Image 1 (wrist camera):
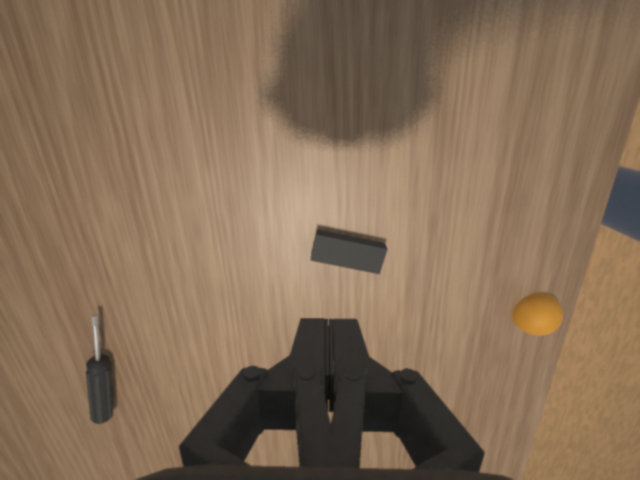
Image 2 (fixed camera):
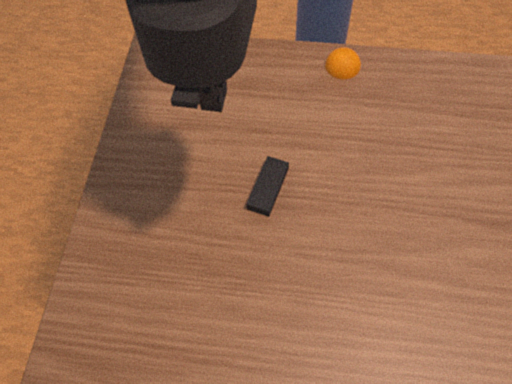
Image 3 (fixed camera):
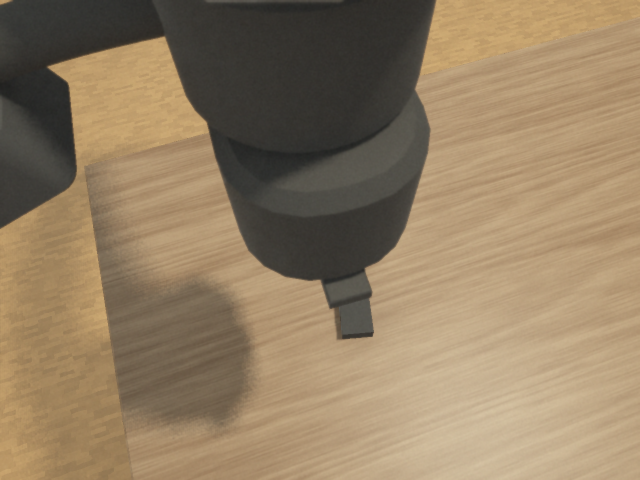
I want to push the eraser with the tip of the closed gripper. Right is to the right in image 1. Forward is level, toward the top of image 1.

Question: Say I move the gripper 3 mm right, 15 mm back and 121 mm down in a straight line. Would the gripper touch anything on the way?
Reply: No.
